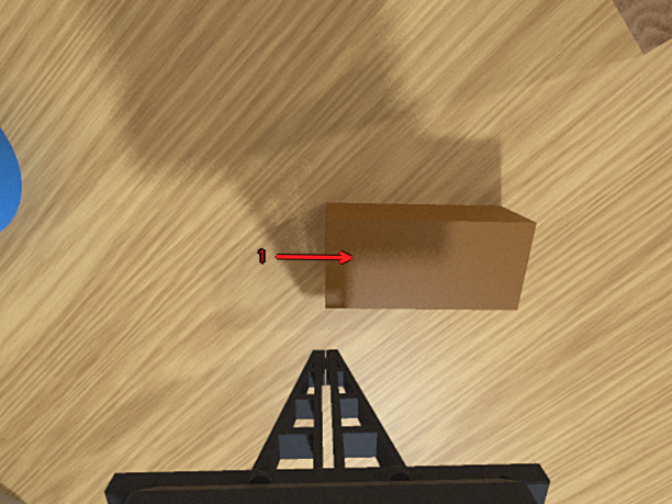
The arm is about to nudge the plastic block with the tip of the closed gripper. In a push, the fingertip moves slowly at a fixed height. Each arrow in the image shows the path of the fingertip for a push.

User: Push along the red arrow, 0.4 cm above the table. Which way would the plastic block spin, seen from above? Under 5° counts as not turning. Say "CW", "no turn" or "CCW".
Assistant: no turn
